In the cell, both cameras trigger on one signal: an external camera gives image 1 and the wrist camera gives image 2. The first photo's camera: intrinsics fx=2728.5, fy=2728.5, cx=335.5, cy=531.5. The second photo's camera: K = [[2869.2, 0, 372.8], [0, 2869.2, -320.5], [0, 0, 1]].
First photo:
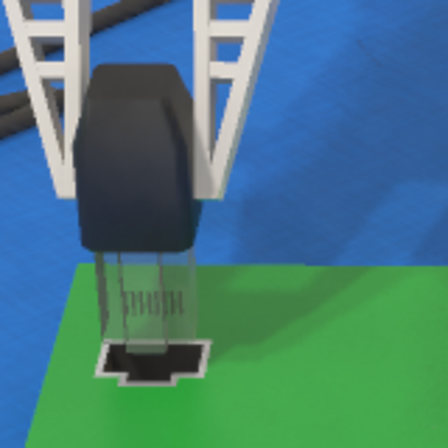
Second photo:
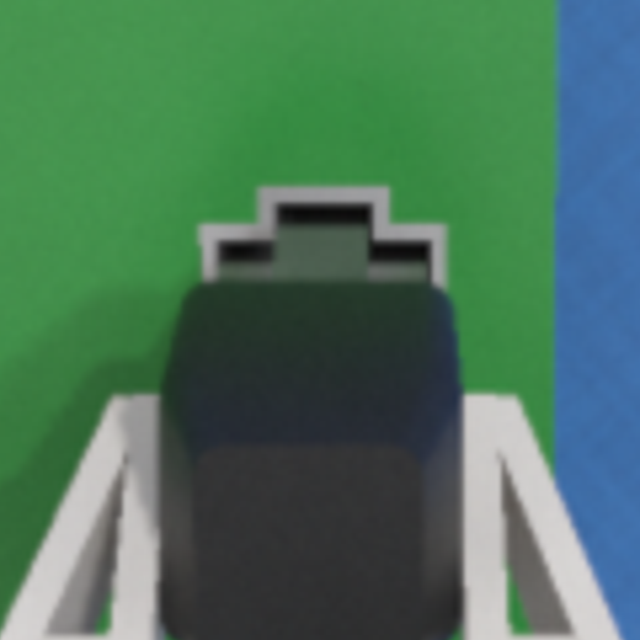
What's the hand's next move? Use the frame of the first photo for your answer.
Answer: It's lined up and straight, so guide it straight in.
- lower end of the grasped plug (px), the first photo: x=151, y=331
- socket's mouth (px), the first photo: x=153, y=358
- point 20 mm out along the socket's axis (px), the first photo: x=142, y=220
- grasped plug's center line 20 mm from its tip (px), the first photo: x=140, y=191
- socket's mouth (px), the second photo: x=323, y=301
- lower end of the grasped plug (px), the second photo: x=322, y=321
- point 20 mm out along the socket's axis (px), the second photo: x=316, y=415
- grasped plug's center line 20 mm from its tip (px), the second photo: x=315, y=442
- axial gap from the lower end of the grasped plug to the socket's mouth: 4.0 mm
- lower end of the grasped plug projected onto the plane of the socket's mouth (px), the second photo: x=323, y=301
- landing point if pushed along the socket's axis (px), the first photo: x=153, y=358
